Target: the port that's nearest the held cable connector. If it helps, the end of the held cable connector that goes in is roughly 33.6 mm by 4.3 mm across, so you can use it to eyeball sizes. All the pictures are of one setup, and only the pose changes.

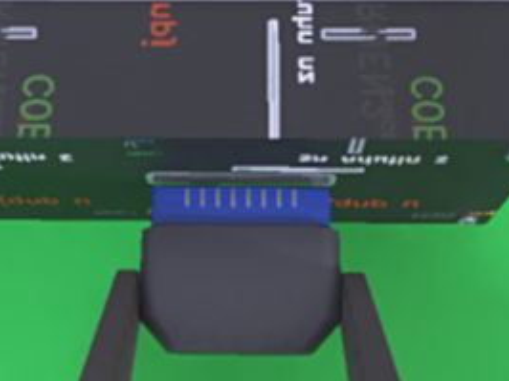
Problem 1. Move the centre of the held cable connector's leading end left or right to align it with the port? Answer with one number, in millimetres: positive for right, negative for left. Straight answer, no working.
0.0
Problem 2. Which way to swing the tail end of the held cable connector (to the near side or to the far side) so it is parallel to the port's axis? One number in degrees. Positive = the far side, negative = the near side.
0
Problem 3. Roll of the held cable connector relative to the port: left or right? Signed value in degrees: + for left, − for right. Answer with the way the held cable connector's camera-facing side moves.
0
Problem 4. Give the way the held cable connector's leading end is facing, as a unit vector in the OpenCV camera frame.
[0.02, -0.93, 0.37]
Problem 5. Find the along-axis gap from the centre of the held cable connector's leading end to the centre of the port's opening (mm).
2.2

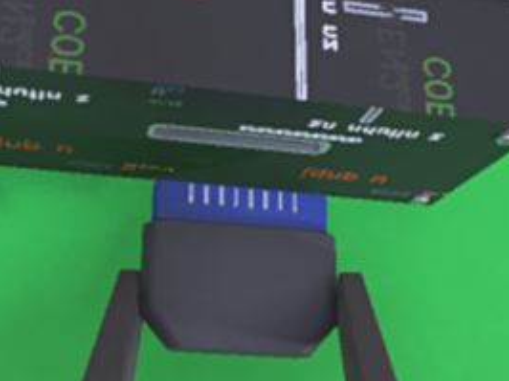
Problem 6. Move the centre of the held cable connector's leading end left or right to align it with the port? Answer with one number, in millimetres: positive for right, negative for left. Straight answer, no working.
-0.2
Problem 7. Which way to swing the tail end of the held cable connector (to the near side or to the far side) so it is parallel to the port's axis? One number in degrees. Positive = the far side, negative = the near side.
0
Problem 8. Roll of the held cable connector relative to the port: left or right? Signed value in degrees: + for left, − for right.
0
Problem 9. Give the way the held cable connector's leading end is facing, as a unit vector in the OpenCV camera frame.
[0.02, -0.93, 0.37]
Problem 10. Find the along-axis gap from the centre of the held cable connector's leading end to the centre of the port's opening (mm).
10.5

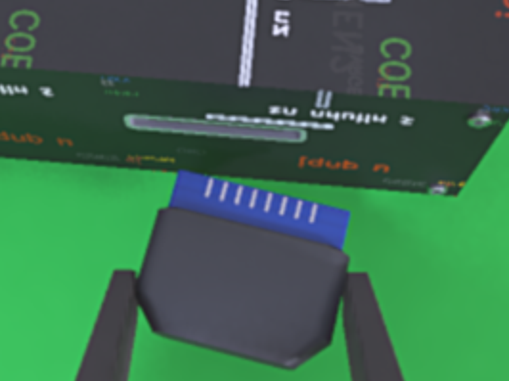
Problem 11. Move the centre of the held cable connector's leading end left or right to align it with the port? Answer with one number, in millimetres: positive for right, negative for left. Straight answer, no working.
-10.6
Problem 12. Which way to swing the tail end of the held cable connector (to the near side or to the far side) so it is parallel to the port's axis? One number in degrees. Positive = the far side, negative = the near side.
0
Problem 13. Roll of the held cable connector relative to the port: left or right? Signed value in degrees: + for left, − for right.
0
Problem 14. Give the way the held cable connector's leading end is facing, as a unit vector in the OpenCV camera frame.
[0.26, -0.90, 0.35]
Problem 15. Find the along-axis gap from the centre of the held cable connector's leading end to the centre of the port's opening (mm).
13.4

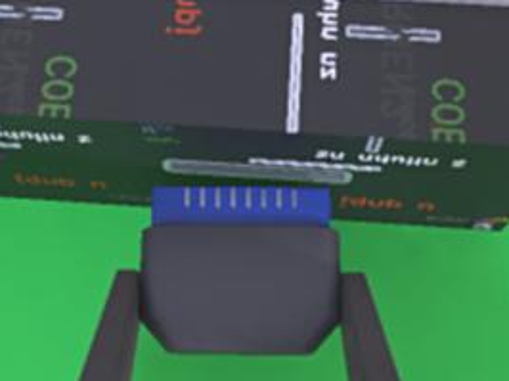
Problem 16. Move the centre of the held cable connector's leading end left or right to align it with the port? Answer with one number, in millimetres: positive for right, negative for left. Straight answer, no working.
2.9
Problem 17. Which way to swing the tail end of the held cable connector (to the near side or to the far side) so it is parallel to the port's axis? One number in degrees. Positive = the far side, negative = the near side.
0
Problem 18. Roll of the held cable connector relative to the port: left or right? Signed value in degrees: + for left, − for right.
0
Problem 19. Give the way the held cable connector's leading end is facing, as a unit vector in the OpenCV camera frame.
[0.02, -0.93, 0.37]
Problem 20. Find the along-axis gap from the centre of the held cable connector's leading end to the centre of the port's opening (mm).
4.0

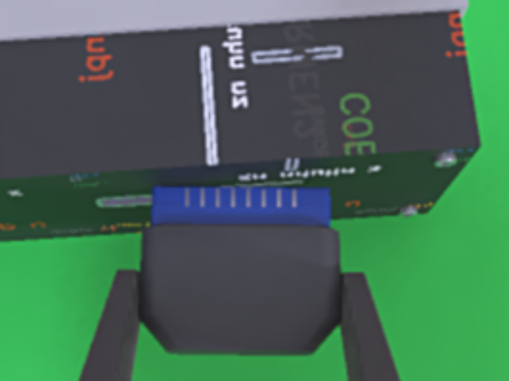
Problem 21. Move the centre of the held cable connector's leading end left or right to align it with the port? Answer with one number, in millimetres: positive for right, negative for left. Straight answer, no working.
-10.6
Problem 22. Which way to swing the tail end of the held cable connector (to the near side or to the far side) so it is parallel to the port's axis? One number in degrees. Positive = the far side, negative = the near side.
3
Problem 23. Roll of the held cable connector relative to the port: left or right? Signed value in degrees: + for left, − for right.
0
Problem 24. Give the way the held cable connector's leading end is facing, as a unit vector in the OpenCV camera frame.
[0.02, -0.93, 0.37]
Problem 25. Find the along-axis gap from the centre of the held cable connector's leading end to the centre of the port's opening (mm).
1.5
